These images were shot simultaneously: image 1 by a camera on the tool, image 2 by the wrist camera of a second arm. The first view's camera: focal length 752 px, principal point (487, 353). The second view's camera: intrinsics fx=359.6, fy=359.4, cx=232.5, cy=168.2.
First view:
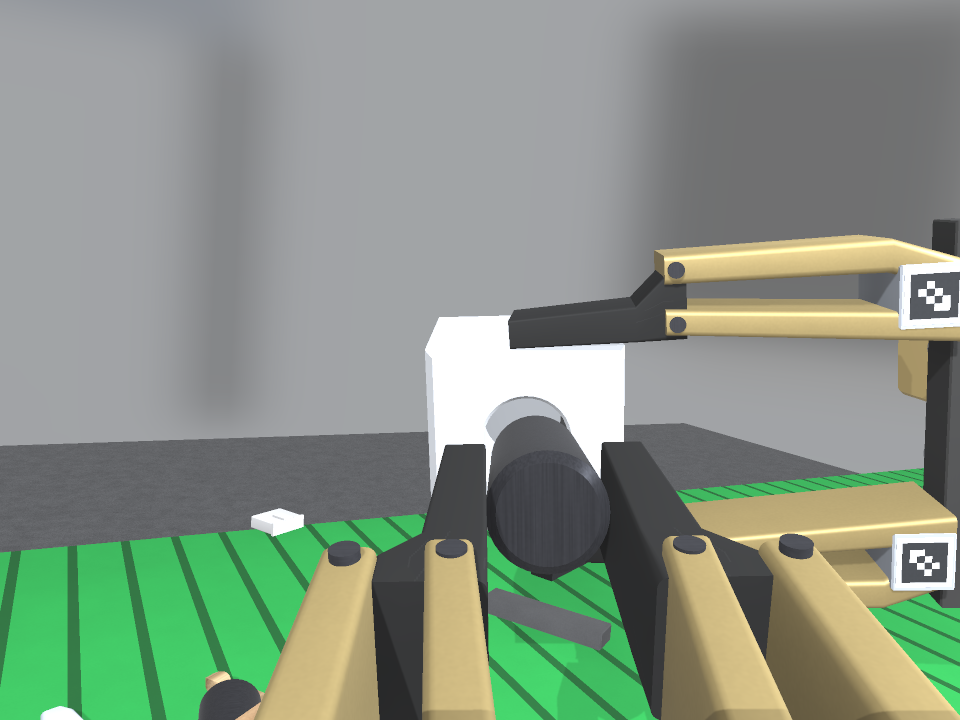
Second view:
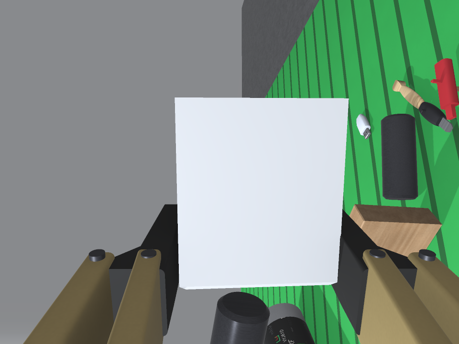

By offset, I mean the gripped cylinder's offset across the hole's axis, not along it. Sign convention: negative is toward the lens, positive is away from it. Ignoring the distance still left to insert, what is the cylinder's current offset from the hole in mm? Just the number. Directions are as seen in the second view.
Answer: -2
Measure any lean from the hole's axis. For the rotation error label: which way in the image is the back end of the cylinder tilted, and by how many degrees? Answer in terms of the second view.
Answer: Left, 10°
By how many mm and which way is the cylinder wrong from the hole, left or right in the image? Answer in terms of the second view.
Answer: 2 mm left
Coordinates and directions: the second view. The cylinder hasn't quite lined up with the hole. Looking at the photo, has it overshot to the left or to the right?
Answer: It has overshot to the left.
